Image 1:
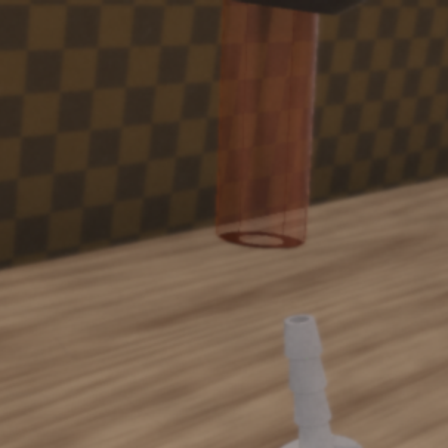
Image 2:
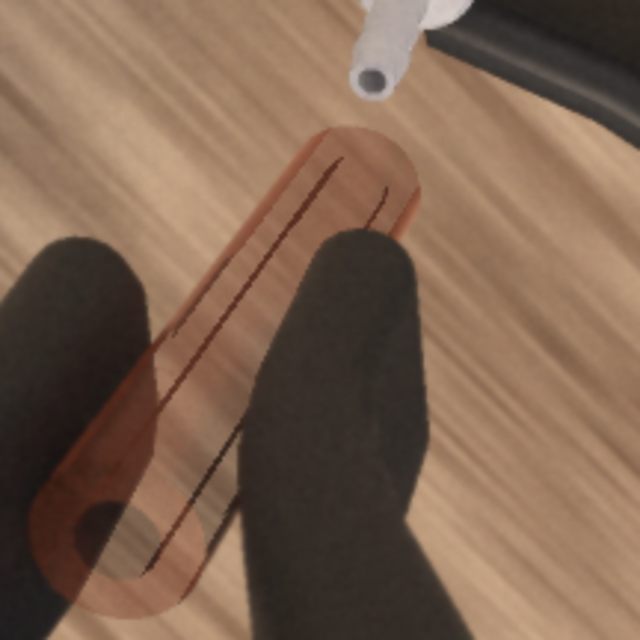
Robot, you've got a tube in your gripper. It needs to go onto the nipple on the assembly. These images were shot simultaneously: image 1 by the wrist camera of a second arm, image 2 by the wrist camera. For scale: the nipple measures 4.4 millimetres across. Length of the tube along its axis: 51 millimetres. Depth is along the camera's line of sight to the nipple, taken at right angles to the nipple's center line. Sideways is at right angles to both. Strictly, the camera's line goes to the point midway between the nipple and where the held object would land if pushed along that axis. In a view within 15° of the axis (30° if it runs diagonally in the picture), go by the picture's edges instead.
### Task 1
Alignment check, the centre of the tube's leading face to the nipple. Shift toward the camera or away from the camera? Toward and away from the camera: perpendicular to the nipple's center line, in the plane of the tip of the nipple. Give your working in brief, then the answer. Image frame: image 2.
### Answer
Image 2: leading end at (355, 186), nipple at (372, 81)
Image 1: leading end at (261, 240), nipple at (299, 319)
Let g be the gap along the axis, d the offset away from image 2's camera, and s the offset to the right in image 2
s ≈ 1.4 mm
In image 2 it looks 7.5 mm out along the axis: 0.53 g + 0.85 d - 0.01 s = 7.5
In image 1 it looks 9.2 mm out along the axis: 0.94 g + 0.08 d - 0.33 s = 9.2
Solving: g = 10.1 mm, d = 2.6 mm
=> Toward
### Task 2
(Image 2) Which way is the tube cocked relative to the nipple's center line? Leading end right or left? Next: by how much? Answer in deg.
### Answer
Right, 7 degrees
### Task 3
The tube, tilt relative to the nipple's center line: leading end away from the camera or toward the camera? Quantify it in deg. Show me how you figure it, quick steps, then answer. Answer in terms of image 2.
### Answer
If it were straight, the tube would be seen about 35° from end-on
It's seen about 26° from end-on
Its rear end leans 35 - 26 = 9° toward the camera, so its leading end points away from the camera
=> Away, 9 degrees
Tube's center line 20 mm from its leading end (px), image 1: (269, 53)
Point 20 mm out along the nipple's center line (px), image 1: (275, 146)
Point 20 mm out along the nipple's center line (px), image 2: (319, 228)
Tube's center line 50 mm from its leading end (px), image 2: (122, 531)
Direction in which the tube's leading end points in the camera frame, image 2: [0.07, -0.33, 0.94]
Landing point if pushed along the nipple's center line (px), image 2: (380, 115)
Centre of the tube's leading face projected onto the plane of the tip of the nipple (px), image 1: (273, 324)
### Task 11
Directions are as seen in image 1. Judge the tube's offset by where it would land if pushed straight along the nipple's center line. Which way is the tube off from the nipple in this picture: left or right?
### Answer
left
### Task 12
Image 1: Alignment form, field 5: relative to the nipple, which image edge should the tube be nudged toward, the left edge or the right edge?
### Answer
Right edge
